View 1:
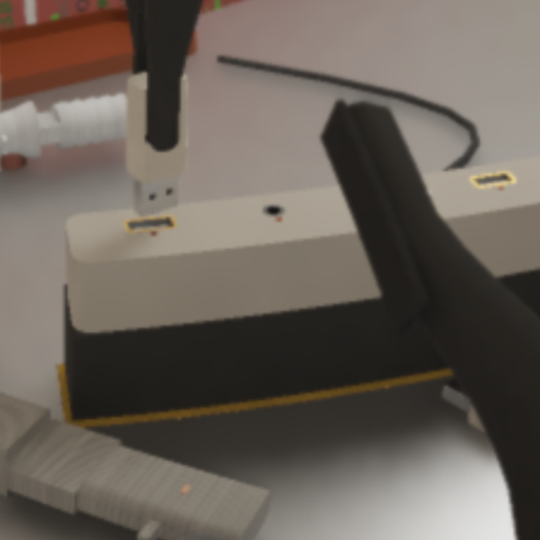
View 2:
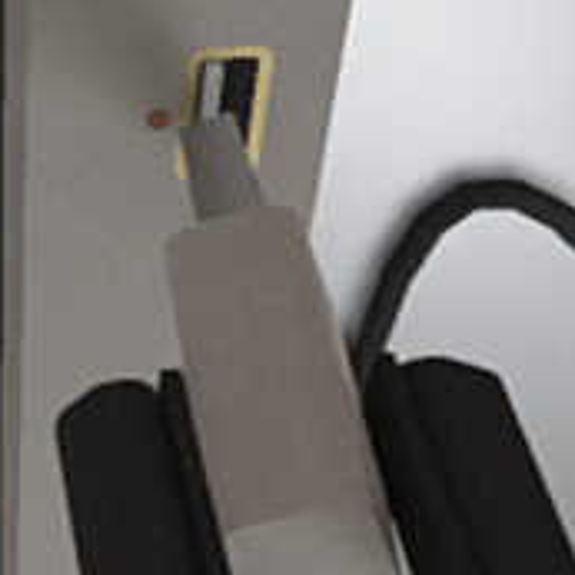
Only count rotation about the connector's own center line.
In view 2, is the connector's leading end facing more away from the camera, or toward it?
away
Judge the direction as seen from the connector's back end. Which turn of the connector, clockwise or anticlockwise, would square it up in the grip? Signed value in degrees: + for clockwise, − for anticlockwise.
+20.7
